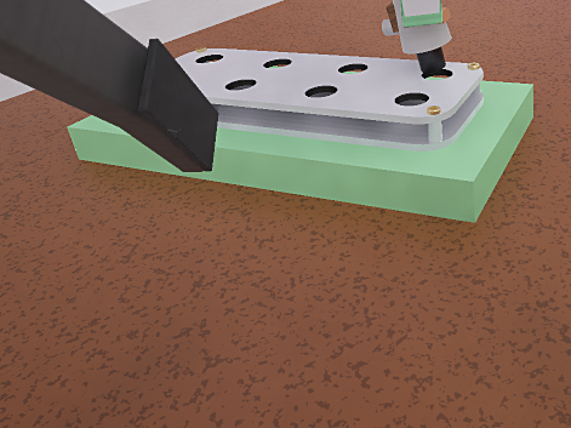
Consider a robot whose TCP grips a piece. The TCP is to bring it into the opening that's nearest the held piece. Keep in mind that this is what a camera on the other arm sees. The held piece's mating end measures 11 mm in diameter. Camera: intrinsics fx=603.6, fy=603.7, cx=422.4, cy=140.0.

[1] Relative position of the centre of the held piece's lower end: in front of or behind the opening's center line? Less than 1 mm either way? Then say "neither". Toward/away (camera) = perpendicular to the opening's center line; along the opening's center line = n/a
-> Behind
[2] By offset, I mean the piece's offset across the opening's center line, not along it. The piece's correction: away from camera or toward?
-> Toward the camera.
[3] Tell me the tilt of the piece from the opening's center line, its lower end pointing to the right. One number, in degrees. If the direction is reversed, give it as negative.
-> +11
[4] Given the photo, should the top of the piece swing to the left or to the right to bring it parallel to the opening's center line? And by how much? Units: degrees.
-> 11 deg right
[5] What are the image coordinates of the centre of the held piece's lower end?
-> [433, 68]
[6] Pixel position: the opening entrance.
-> [437, 74]
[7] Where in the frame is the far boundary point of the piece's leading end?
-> [433, 64]
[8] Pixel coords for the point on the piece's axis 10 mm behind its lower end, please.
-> [427, 46]
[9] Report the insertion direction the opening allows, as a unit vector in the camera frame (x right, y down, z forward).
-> [0.07, 0.90, 0.44]
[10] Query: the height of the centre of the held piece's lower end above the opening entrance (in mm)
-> 1
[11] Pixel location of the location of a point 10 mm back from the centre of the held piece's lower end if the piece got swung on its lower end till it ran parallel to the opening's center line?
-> [432, 45]
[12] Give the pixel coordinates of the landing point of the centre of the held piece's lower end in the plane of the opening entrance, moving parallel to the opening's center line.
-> [433, 70]
